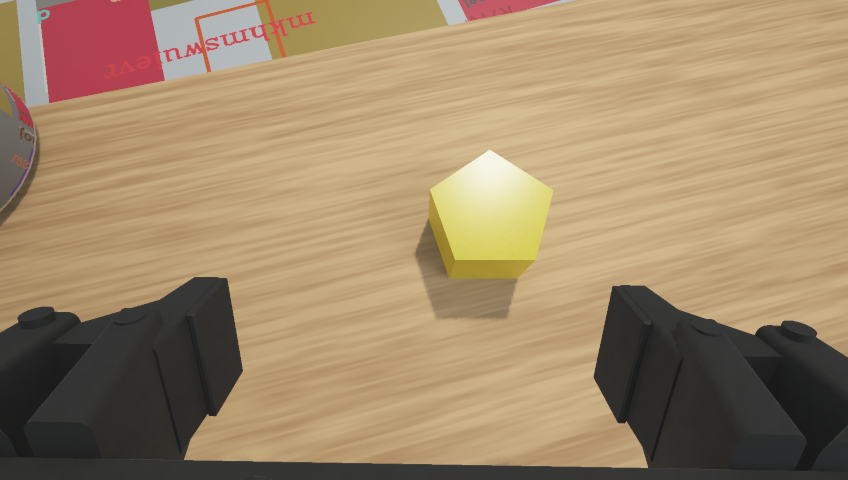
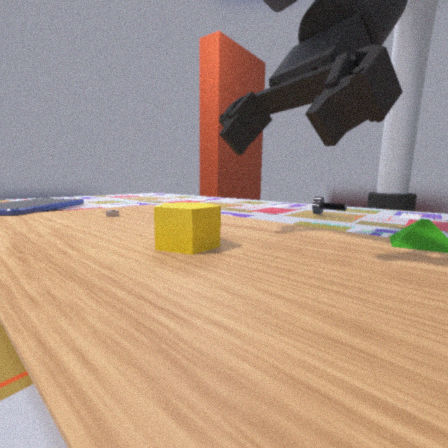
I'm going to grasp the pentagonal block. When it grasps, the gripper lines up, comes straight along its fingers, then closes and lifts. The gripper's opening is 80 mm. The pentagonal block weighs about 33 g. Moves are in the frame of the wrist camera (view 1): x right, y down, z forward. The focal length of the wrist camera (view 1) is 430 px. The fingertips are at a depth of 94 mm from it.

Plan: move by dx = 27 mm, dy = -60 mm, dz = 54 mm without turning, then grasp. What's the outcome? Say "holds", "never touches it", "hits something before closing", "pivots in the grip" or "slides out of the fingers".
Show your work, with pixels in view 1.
Open fingertips: (382, 119) and (614, 124)
Their height above the table: 41 mm
Way in: clear.
Between the pads: nothing. They close 6 mm short of it.
Answer: never touches it

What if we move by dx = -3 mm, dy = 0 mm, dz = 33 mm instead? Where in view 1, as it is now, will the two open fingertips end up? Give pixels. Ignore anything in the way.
(276, 303) and (546, 308)

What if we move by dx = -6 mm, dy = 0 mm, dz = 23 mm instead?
(250, 309) and (542, 314)
